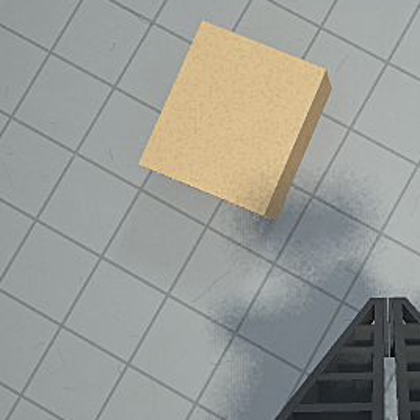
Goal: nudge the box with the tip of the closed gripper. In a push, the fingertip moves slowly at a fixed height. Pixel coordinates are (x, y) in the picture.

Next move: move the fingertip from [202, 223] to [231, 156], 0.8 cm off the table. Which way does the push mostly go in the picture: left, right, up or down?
up

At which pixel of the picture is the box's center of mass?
[240, 124]

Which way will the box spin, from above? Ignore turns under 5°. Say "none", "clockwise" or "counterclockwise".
none
